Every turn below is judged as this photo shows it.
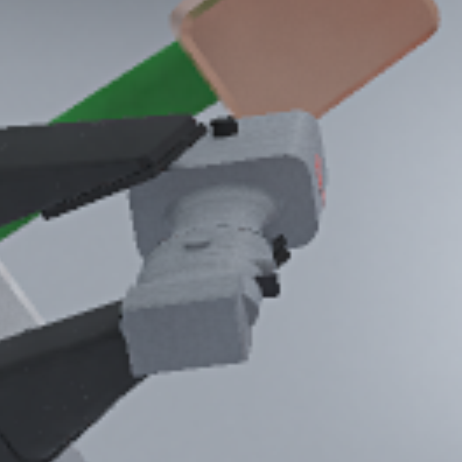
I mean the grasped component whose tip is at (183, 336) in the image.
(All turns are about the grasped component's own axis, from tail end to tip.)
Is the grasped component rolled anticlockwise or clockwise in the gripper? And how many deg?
clockwise, 26 deg
